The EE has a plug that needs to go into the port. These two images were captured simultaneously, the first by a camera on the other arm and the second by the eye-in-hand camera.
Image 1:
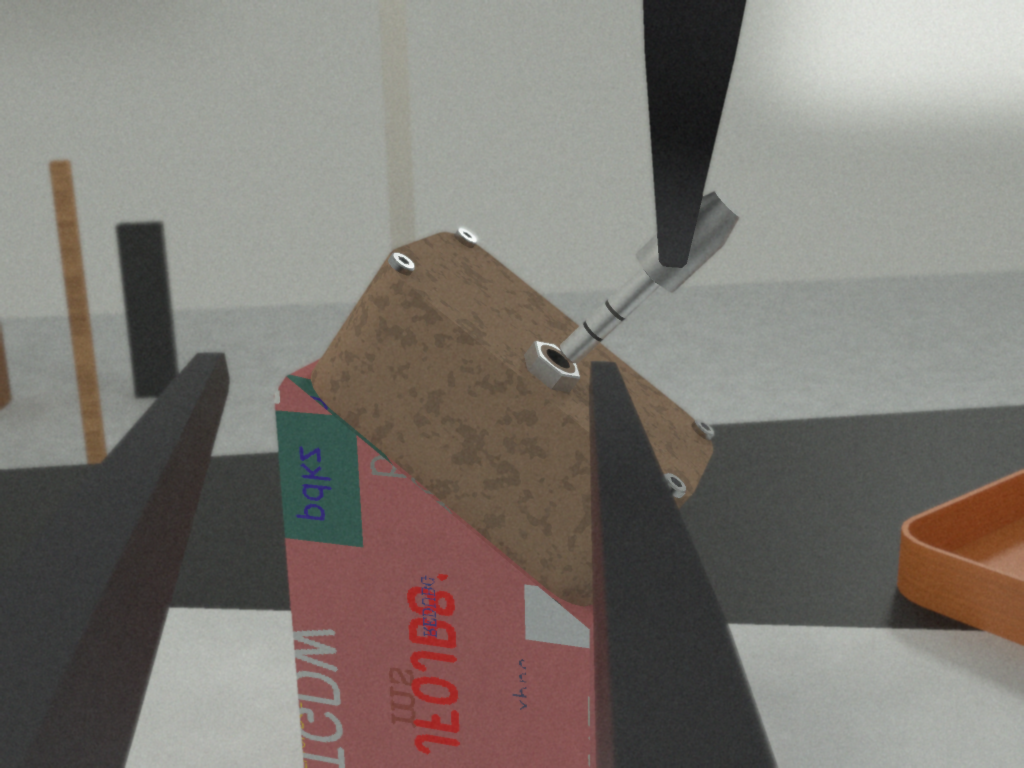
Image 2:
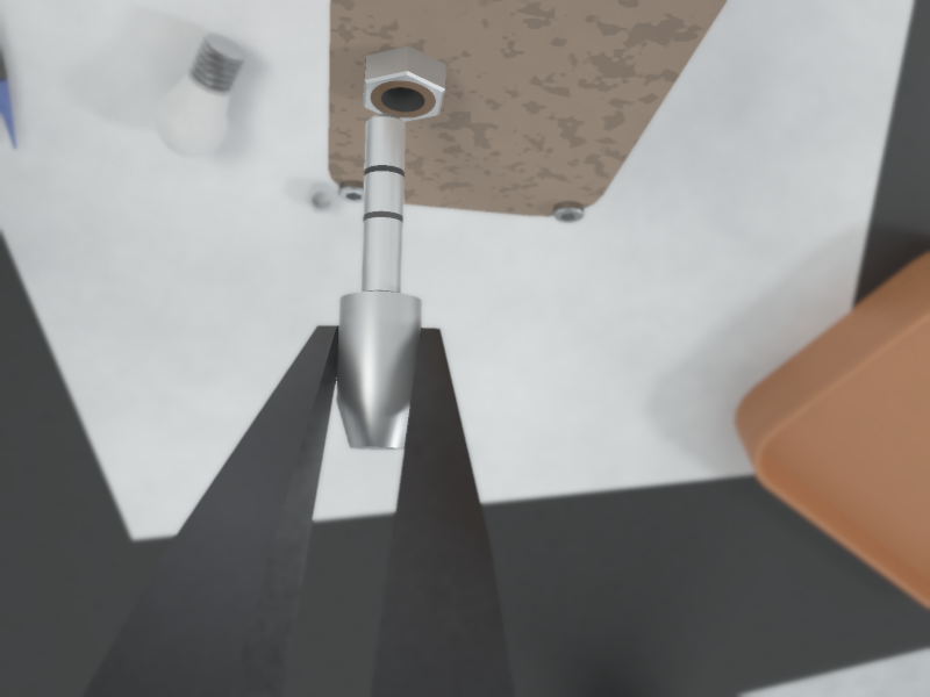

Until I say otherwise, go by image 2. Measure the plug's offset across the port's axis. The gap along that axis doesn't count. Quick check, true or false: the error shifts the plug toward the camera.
False
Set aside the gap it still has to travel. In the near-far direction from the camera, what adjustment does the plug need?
Move it nearer the camera.
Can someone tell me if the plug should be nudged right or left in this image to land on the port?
It should be nudged right.
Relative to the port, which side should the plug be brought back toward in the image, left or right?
Right
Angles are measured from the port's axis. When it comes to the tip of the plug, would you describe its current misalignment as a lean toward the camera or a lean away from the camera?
Toward
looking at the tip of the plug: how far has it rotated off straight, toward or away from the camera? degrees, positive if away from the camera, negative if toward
-8°
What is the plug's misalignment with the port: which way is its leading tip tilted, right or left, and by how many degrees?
Left, 2 degrees
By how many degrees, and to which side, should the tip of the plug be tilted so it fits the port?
2° to the right
